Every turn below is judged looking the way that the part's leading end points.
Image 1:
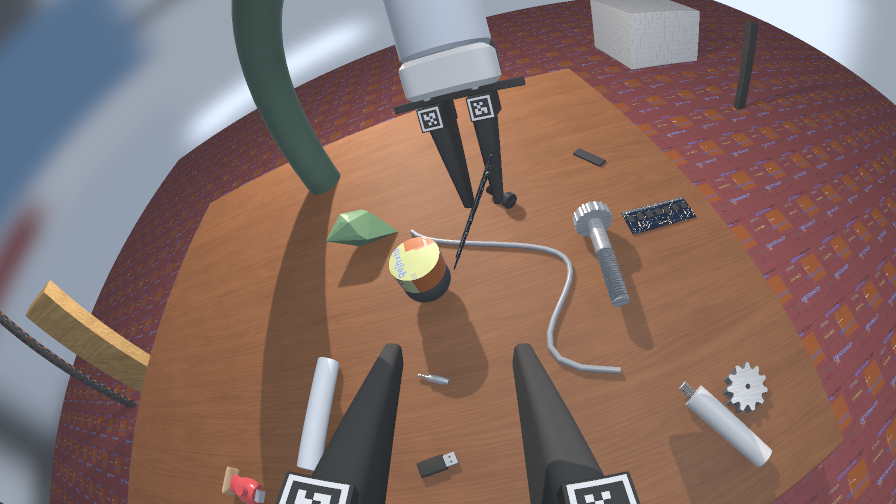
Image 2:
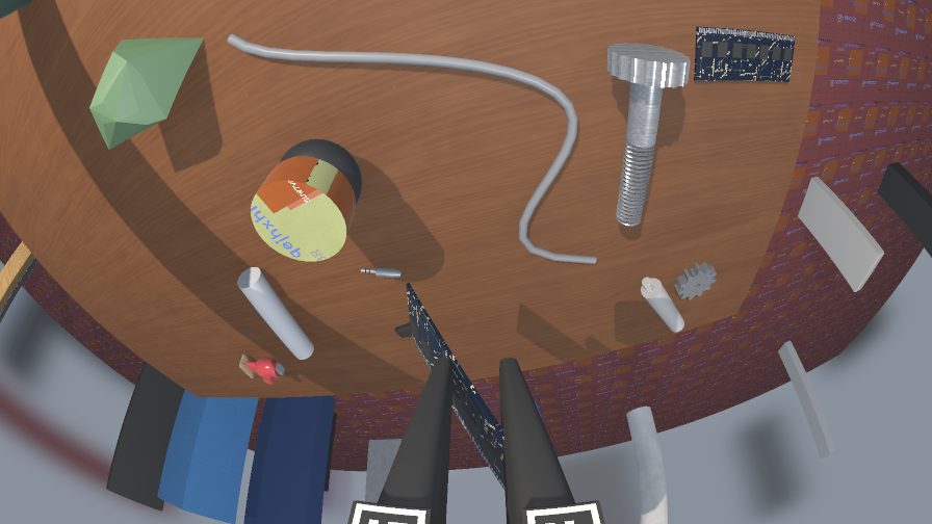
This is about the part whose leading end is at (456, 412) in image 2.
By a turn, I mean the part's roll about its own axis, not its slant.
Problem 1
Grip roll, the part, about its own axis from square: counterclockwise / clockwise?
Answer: Counterclockwise
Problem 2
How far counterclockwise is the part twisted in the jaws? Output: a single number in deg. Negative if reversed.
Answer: 30
